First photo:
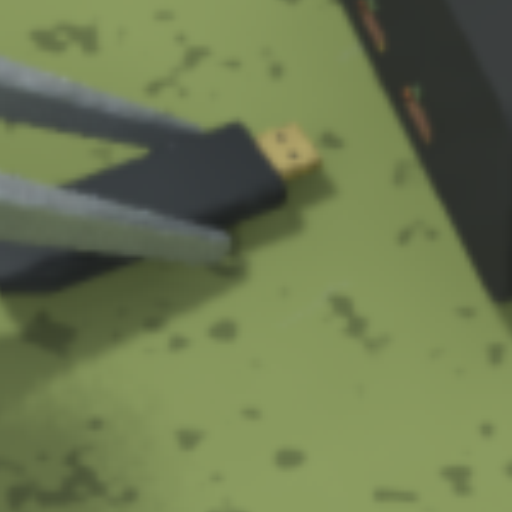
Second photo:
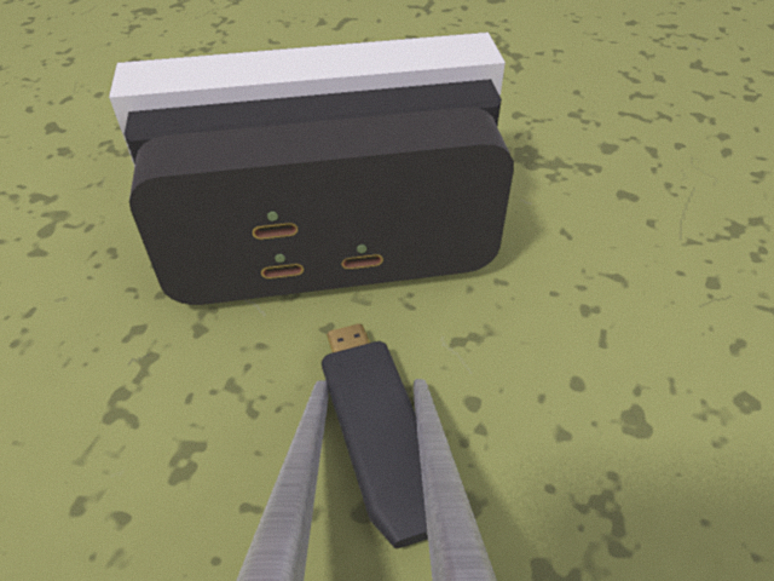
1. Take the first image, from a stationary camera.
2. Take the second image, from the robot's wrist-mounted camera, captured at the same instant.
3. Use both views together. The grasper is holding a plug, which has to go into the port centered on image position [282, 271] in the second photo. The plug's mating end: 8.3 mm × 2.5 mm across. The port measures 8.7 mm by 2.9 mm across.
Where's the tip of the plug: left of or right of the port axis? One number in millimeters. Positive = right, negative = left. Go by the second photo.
12
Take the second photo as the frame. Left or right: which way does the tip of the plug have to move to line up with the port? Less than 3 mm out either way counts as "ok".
Left
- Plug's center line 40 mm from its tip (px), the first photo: (38, 246)
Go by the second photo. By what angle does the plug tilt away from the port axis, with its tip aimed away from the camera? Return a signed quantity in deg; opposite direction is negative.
1
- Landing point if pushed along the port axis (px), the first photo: (401, 121)
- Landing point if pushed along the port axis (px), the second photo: (338, 285)
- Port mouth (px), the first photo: (372, 25)
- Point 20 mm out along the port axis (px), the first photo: (231, 59)
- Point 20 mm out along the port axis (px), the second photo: (287, 342)
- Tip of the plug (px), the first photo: (308, 144)
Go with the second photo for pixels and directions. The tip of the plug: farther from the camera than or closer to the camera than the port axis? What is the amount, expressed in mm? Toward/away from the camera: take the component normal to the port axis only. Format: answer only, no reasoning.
Farther, 7 mm
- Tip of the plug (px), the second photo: (344, 329)
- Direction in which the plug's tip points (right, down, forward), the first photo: [0.89, -0.33, 0.32]
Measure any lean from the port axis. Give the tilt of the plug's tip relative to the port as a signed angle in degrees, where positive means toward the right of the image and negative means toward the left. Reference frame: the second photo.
-9°
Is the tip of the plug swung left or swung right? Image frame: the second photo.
It's swung left.
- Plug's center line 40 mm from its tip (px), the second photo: (405, 496)
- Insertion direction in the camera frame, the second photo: [-0.16, -0.73, 0.67]
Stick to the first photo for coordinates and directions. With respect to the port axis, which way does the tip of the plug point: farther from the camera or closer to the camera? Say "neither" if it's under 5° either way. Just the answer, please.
Farther
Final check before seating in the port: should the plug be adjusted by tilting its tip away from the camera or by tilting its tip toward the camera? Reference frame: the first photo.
It should be adjusted by tilting its tip 7° toward the camera.
